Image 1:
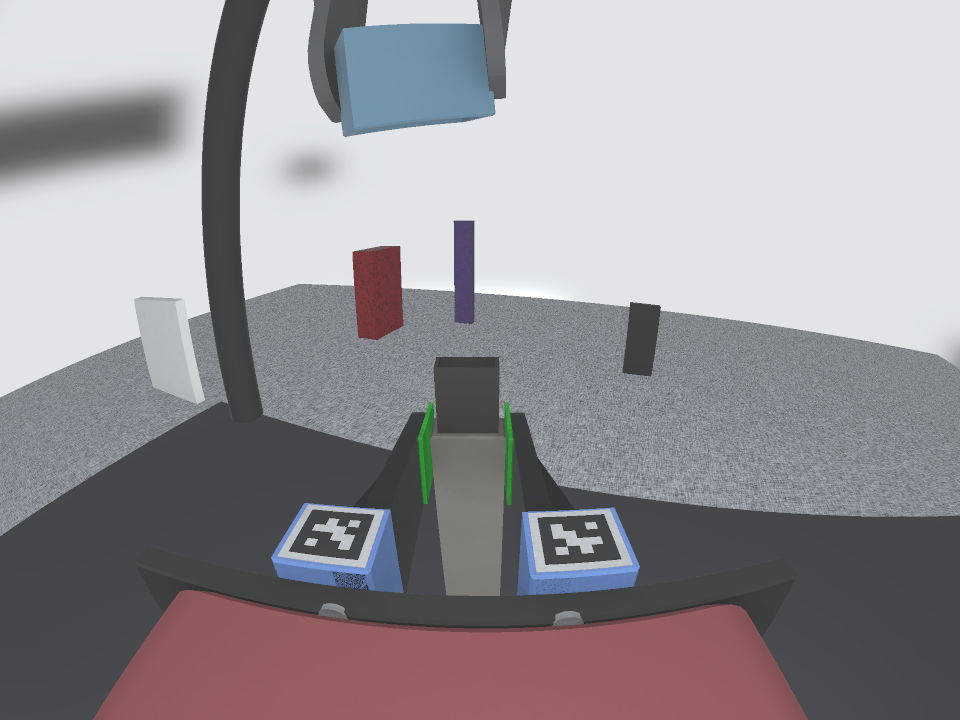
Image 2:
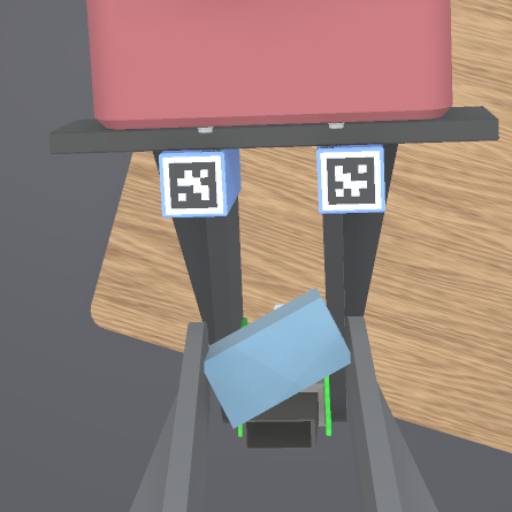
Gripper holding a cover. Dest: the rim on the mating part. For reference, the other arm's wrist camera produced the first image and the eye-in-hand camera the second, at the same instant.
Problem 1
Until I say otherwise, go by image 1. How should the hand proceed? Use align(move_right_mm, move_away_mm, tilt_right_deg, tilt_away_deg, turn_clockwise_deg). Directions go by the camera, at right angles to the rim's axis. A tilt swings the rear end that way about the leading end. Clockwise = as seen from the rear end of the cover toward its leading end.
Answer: align(9.3, 37.1, 6, 4, 27)

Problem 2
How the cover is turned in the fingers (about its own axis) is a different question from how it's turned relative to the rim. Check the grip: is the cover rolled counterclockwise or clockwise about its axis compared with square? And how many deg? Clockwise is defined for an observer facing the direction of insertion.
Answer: 27° counterclockwise
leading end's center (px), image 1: (417, 124)
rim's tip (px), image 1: (467, 362)
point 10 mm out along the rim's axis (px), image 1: (466, 329)
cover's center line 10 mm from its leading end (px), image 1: (410, 67)
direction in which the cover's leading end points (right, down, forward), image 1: [0.09, 0.87, 0.48]
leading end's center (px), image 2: (277, 345)
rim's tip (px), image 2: (278, 434)
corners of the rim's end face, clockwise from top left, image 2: (241, 420), (314, 419), (315, 449), (242, 450)
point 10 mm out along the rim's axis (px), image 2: (275, 449)
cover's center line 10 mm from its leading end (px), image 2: (277, 355)
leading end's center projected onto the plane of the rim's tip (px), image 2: (297, 283)
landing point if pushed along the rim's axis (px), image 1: (431, 438)
